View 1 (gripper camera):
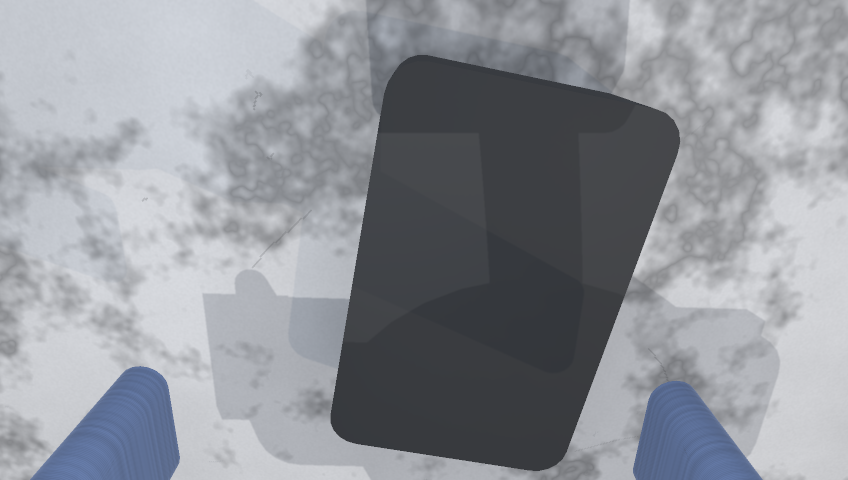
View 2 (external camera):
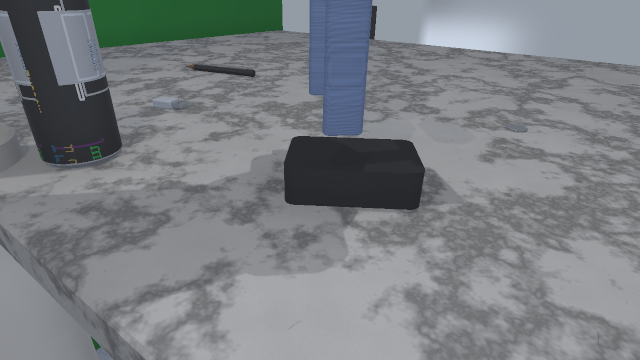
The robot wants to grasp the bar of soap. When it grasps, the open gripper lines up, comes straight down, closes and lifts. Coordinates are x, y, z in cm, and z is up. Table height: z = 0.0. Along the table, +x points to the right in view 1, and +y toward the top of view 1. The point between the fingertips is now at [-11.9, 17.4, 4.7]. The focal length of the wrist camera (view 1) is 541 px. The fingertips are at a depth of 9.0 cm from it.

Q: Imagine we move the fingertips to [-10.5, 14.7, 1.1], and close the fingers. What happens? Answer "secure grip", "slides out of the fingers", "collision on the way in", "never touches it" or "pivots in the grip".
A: secure grip
